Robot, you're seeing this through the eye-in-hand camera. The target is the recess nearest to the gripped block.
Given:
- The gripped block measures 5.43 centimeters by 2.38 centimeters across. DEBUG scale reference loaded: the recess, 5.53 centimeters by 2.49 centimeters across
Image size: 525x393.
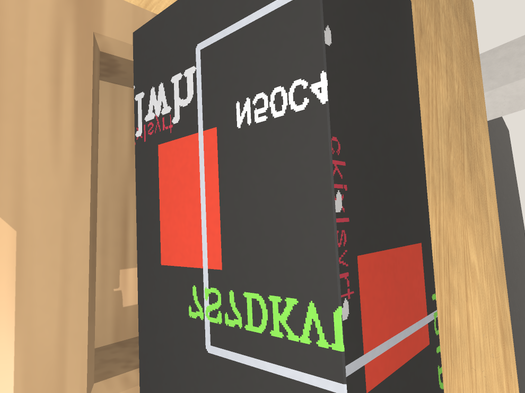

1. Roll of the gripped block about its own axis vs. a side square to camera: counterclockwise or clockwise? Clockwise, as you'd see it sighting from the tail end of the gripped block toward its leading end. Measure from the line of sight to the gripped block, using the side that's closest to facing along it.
clockwise
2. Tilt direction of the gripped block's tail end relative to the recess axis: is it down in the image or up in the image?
up
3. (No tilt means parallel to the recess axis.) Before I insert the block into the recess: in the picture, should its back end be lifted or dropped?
Dropped
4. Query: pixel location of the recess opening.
(168, 213)
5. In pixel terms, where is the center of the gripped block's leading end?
(199, 207)
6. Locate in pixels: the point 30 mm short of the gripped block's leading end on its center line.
(357, 192)
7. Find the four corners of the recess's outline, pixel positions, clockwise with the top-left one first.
(105, 47), (219, 83), (217, 345), (99, 387)
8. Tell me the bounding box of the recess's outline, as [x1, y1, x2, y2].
[99, 47, 219, 387]
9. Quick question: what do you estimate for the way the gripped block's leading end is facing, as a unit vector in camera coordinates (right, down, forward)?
[-0.73, 0.09, 0.67]
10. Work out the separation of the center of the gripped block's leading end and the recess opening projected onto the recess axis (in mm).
8.7 mm
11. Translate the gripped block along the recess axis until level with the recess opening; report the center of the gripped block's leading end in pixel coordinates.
(170, 207)
